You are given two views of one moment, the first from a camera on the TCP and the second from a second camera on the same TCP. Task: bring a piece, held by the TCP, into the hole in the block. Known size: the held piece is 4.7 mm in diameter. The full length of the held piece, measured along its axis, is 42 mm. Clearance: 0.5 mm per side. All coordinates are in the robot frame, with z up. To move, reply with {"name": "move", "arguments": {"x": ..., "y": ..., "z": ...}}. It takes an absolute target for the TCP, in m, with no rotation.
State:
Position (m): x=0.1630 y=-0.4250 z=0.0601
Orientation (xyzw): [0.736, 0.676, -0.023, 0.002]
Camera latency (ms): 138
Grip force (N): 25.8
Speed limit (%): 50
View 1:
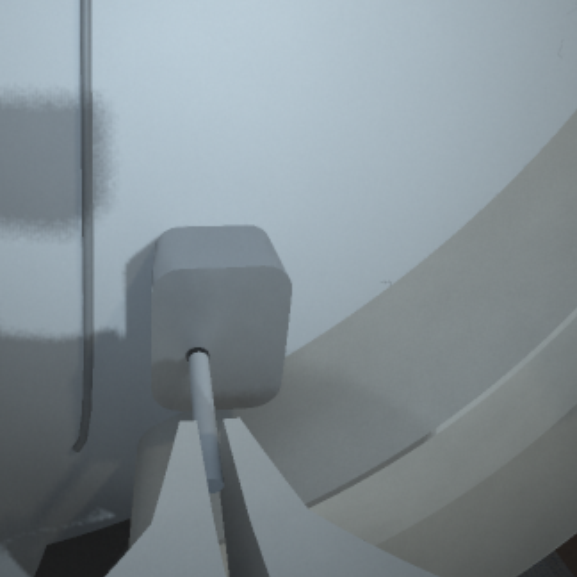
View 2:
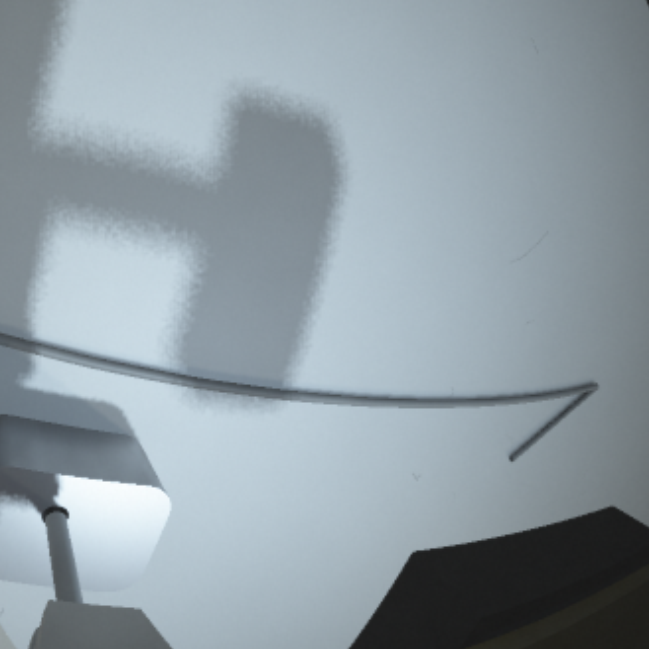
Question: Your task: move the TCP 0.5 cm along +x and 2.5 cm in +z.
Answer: {"name": "move", "arguments": {"x": 0.1680, "y": -0.4250, "z": 0.0851}}
